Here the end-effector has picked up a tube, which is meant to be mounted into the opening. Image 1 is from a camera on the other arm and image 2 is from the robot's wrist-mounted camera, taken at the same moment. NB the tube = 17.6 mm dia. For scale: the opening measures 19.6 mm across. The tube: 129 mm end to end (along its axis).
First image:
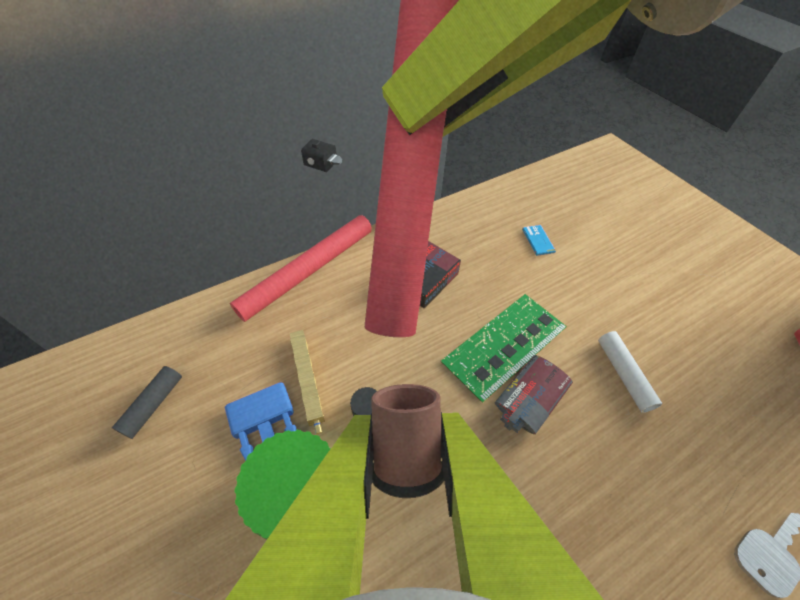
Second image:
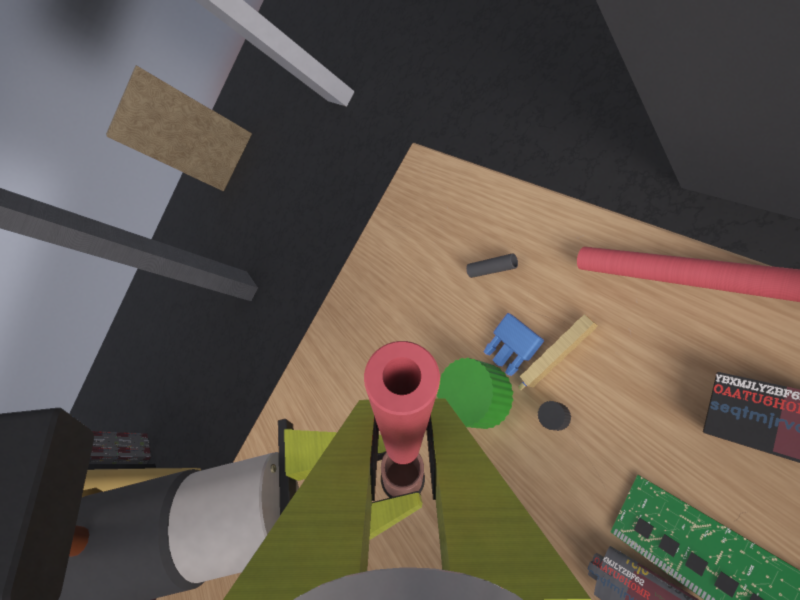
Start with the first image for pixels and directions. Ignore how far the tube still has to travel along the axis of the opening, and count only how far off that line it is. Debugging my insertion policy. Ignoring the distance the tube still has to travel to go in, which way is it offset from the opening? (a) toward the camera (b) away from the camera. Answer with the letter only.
b
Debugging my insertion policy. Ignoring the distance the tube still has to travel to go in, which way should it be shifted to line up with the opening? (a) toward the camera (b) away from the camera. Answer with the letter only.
a
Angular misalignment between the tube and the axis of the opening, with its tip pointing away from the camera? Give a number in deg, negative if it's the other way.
2
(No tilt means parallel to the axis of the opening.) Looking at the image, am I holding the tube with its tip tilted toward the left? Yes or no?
Yes
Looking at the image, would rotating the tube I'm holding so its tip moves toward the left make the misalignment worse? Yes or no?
Yes
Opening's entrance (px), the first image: (405, 396)
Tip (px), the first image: (390, 329)
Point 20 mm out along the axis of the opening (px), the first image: (404, 340)
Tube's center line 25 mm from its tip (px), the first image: (399, 256)
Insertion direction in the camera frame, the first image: [0.02, 0.98, 0.17]
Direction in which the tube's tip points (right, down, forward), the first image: [-0.13, 0.97, 0.20]
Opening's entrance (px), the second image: (402, 466)
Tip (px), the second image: (402, 445)
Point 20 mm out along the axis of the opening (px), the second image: (402, 457)
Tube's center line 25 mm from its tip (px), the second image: (402, 438)
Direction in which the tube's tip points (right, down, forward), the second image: [0.00, 0.44, 0.90]
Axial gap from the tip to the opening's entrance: 23.6 mm
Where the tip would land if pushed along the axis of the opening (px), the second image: (403, 457)
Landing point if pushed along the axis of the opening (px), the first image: (392, 395)
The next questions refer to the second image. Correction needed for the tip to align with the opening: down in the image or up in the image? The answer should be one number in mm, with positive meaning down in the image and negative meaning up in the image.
5.0
